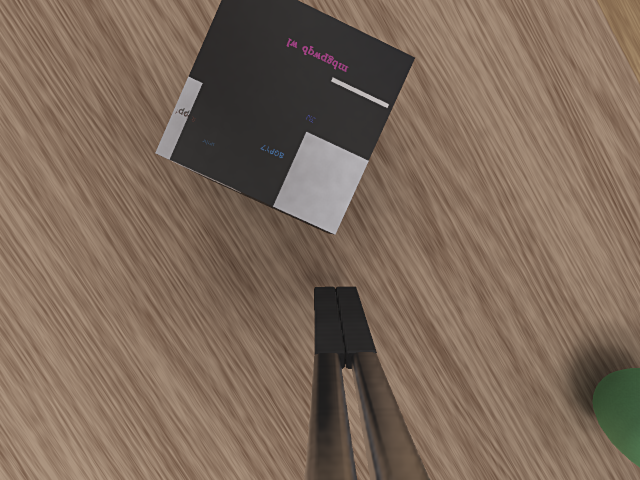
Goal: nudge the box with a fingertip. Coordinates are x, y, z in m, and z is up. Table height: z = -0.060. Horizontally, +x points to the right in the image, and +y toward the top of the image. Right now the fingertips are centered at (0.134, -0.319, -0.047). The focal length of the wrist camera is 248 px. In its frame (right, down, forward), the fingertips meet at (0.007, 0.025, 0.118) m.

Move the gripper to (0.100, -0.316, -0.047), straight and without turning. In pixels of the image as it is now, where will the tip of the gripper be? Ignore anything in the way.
(262, 287)

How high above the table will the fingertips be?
0.013 m

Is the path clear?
Yes.

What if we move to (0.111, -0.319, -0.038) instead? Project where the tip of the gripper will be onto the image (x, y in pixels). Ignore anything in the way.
(283, 298)
